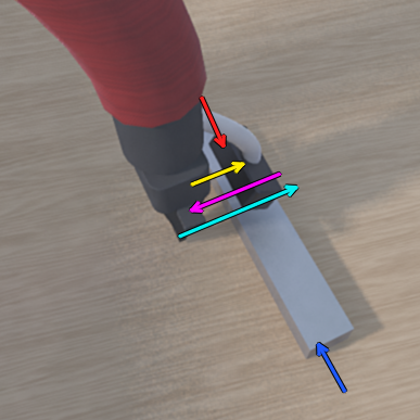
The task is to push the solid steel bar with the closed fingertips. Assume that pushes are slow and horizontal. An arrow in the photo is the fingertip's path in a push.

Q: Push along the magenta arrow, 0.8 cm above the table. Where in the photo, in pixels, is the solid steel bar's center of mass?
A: (264, 228)

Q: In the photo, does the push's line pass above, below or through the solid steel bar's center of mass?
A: Above it

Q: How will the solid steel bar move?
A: It slides, and turns counterclockwise by about 35° (seen from above).
